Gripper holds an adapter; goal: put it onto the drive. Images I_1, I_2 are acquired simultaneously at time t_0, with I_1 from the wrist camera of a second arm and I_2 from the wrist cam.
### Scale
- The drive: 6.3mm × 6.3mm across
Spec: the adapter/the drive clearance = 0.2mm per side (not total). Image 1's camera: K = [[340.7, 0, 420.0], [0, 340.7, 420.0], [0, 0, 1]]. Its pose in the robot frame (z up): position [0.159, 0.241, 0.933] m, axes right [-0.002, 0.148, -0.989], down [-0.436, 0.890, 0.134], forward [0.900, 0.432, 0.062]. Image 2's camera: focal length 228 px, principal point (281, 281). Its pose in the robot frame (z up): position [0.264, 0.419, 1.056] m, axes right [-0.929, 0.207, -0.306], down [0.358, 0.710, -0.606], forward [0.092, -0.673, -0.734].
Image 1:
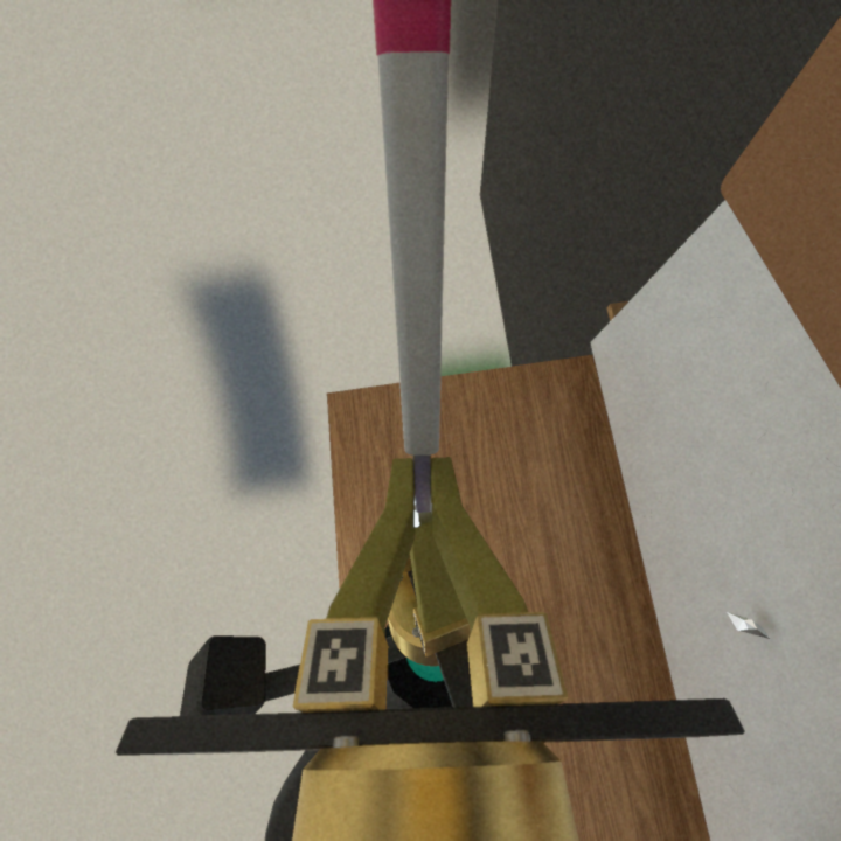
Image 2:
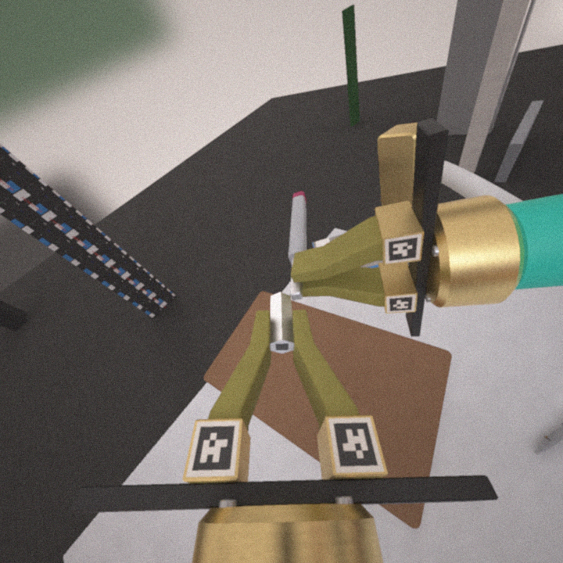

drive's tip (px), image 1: (423, 507)
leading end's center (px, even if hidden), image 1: (419, 490)
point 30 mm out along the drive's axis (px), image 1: (423, 544)
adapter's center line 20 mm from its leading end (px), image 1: (422, 519)
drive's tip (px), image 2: (296, 297)
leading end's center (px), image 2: (280, 299)
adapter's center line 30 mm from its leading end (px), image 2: (281, 343)
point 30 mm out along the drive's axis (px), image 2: (295, 341)
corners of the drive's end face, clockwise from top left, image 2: (290, 295), (299, 293), (301, 299), (293, 300)
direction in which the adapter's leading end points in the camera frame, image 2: [-0.02, -0.70, 0.71]
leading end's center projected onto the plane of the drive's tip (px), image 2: (280, 298)
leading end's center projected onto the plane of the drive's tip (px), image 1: (419, 489)
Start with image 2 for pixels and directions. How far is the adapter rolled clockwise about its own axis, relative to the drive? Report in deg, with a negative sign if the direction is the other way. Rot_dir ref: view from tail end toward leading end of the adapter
18
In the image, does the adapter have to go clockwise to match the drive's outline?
No.
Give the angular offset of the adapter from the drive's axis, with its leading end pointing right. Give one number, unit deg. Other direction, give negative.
-5
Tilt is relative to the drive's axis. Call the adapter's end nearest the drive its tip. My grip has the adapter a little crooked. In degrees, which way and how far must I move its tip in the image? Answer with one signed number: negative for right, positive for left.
-5°
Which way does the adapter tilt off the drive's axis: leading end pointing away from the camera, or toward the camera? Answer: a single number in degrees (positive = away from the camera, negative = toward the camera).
0
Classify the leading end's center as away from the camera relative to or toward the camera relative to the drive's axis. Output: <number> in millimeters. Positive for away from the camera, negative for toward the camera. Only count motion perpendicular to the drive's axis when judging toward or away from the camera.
2
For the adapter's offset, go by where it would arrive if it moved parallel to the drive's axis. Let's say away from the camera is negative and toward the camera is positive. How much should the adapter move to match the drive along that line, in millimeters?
+2 mm
